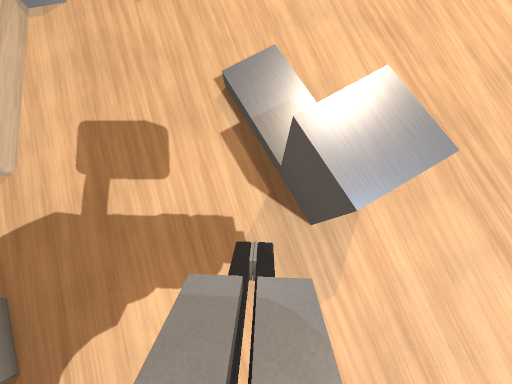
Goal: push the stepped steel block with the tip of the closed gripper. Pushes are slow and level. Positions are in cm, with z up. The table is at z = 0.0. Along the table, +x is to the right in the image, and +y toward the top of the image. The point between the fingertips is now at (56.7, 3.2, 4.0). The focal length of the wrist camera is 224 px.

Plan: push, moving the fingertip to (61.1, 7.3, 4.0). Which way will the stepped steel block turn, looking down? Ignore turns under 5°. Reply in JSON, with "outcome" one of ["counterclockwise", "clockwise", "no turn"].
{"outcome": "counterclockwise"}
